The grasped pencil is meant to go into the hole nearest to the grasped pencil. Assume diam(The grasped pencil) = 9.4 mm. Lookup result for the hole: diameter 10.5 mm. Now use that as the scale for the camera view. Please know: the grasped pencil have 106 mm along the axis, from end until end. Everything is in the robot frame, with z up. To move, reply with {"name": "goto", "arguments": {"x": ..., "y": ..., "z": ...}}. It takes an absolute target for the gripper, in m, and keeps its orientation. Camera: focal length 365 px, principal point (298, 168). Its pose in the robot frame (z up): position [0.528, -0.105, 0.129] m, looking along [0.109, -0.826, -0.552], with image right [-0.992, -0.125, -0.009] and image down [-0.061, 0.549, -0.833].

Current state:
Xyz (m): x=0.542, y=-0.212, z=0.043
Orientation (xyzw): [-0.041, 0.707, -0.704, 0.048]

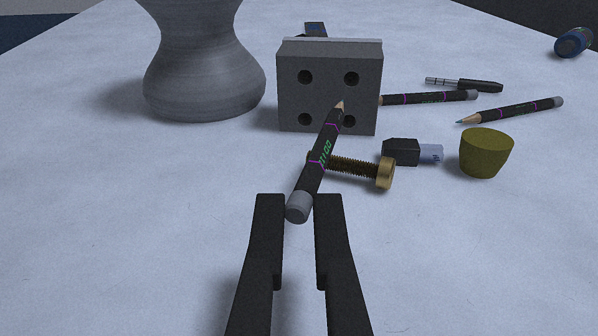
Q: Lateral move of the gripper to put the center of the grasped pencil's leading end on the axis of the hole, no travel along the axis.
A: {"name": "goto", "arguments": {"x": 0.537, "y": -0.212, "z": 0.043}}
